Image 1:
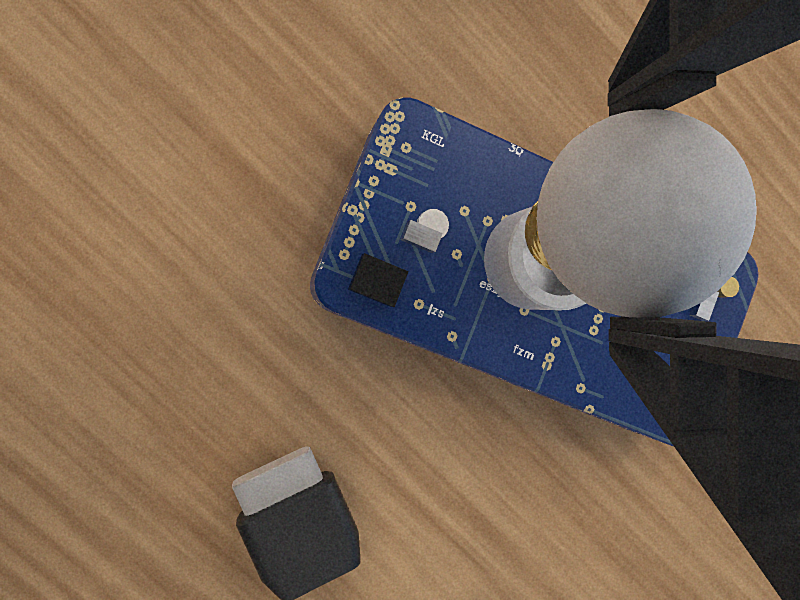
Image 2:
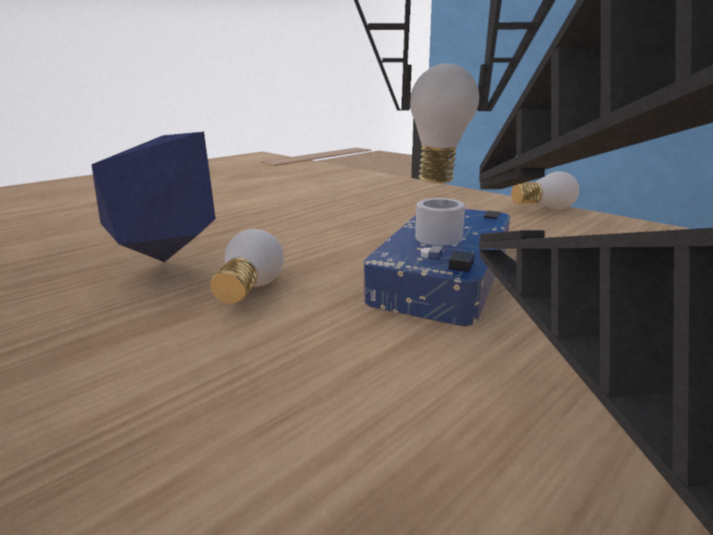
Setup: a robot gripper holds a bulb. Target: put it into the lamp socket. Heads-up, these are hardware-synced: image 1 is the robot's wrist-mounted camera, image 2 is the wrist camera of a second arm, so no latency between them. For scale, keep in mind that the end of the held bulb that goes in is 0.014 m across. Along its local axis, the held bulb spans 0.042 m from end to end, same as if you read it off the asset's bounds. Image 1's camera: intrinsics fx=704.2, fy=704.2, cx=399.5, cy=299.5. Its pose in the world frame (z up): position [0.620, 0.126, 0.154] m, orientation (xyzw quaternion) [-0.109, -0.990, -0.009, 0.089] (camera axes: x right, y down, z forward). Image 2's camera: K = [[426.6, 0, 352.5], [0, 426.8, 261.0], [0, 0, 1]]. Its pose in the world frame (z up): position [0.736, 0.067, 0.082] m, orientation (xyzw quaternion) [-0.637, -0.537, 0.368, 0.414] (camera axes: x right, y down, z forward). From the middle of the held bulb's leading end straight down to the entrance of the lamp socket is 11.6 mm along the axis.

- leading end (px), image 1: (564, 231)
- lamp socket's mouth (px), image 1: (562, 254)
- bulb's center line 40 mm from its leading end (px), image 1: (682, 206)
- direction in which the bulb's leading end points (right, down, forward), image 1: [-0.09, -0.03, 1.00]
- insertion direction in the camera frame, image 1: [-0.18, 0.00, 0.98]
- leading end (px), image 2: (436, 178)
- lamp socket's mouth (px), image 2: (440, 203)
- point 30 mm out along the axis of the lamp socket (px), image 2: (444, 129)
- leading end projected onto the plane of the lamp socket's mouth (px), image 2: (434, 206)
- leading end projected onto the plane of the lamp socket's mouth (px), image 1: (538, 237)
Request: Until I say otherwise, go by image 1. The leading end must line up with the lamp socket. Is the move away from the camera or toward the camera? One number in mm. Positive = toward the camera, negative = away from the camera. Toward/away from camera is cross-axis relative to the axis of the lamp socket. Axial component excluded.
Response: -3.9
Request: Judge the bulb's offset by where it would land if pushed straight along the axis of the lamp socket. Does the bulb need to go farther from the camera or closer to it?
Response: Farther from the camera, by 3.9 mm.
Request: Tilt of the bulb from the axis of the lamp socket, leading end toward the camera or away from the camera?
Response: away
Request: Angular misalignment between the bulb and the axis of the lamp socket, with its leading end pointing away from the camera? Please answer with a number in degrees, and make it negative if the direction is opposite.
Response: 5.7
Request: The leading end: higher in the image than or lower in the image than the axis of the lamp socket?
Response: higher
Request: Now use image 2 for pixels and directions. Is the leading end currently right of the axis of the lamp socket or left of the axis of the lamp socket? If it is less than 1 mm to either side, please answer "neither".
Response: left
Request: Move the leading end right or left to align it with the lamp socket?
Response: right
